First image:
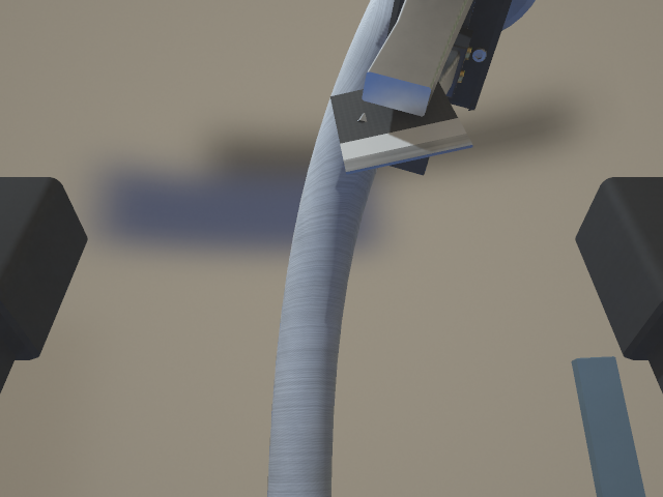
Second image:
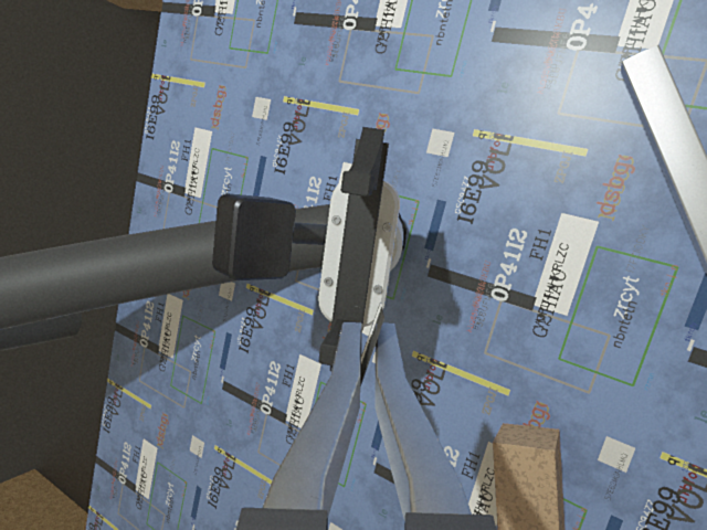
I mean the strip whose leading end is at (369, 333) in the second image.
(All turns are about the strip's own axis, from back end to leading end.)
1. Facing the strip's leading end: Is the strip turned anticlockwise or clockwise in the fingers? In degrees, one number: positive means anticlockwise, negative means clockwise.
18
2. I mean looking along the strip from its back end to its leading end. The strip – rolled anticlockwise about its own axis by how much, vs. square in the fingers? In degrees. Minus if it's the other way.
-18
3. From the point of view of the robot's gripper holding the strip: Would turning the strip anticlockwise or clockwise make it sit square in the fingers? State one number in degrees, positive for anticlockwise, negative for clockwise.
18
